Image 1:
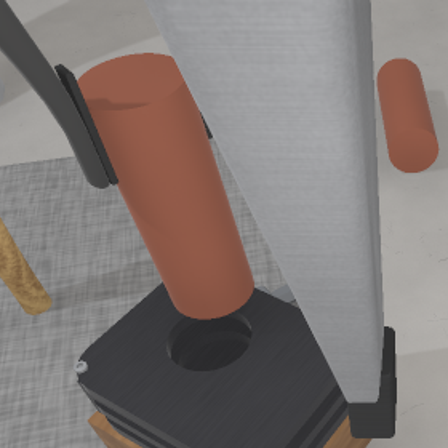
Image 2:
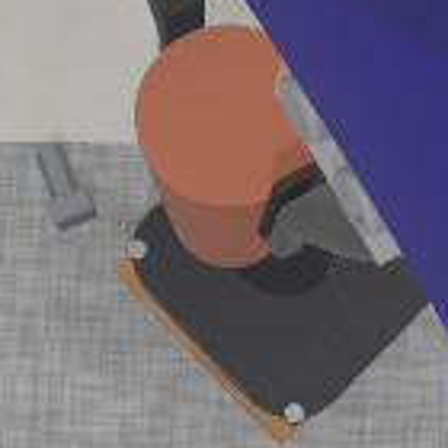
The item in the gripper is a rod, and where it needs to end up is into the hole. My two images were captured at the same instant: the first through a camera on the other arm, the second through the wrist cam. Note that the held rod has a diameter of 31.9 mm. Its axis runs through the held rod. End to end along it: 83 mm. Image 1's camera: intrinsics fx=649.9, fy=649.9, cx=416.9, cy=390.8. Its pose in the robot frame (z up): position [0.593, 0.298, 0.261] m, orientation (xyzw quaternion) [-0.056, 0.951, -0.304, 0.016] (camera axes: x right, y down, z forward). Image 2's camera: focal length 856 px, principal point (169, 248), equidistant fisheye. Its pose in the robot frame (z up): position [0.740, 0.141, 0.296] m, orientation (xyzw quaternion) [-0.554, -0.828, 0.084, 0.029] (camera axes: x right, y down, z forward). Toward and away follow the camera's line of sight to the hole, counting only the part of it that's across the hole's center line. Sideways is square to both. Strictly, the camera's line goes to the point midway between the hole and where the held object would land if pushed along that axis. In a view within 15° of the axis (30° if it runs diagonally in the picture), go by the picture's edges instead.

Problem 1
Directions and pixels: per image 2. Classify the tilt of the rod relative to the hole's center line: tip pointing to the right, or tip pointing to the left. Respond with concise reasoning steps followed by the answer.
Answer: Tip at (231, 206)
50 mm back along its center line: (230, 160)
If it were straight, that would be at (237, 153)
The difference has a component of 7.0 px to the left
At about 4.87 px/mm, that's 7.0 / 4.87 = 1.4 mm
Its top leans asin(1.4 / 50) = 2° that way, so its tip points to the right
Answer: right

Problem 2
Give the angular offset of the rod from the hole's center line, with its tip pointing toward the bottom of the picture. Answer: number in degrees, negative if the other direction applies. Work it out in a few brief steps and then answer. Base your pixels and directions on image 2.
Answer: Tip at (231, 206)
50 mm back along its center line: (230, 160)
If it were straight, that would be at (237, 153)
The difference has a component of 7.3 px toward the bottom of the picture
At about 4.72 px/mm, that's 7.3 / 4.72 = 1.5 mm
Its top leans asin(1.5 / 50) = 2° that way, so its tip points toward the top of the picture
Answer: -2

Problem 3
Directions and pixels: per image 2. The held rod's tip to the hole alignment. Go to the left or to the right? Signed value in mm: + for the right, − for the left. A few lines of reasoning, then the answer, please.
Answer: Tip at (231, 206), hole at (284, 235)
Gap along the axis ≈ 10.7 mm
Pushed straight in, it lands at (230, 215)
Its miss has a component of 54.4 px to the left
Scale that way ≈ 3.64 px/mm
Offset = 54.4 / 3.64 = 14.9 mm
Answer: 14.9

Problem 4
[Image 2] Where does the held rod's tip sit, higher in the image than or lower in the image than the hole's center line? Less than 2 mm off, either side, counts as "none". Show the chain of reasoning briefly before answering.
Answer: Tip at (231, 206), hole at (284, 235)
Gap along the axis ≈ 10.7 mm
Pushed straight in, it lands at (230, 215)
Its miss has a component of 20.5 px toward the top of the picture
Scale that way ≈ 3.61 px/mm
Offset = 20.5 / 3.61 = 5.7 mm
Answer: higher
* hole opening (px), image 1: (209, 338)
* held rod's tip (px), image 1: (213, 289)
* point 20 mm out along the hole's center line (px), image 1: (195, 302)
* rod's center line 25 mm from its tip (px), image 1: (193, 239)
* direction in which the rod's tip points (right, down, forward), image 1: [0.03, 0.60, 0.80]
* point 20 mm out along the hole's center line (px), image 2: (291, 220)
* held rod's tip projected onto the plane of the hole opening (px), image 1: (220, 307)
